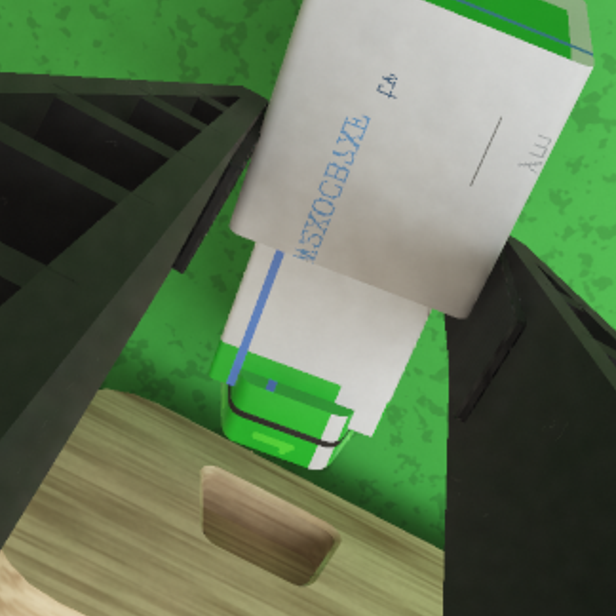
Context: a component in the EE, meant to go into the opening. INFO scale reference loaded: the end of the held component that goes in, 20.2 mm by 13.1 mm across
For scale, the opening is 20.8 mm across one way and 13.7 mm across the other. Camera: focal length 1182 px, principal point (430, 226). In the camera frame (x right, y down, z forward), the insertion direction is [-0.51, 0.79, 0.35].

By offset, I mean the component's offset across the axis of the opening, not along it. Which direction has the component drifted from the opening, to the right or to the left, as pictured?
It has drifted to the left.

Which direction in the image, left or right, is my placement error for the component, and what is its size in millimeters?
Left, 6 mm

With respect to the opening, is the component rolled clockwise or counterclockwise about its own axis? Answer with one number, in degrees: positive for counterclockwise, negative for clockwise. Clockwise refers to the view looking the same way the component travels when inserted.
0

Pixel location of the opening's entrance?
(265, 528)

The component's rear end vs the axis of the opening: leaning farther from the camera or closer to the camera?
Closer

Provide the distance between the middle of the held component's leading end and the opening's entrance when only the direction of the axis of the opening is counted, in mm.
13

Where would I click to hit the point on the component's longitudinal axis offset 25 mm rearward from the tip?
(342, 277)

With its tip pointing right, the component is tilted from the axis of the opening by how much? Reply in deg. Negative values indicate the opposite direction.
8

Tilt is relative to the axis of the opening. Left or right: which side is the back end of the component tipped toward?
Left

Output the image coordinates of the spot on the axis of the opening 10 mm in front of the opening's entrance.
(299, 476)

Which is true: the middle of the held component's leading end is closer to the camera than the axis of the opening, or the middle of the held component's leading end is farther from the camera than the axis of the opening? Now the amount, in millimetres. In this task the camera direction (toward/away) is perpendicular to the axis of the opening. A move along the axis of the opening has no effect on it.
3 mm farther

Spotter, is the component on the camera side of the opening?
No

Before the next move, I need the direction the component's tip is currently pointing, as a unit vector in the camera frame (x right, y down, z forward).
[-0.36, 0.82, 0.44]

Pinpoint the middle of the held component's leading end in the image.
(281, 426)

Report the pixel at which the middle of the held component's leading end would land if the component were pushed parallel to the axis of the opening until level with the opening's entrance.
(238, 494)
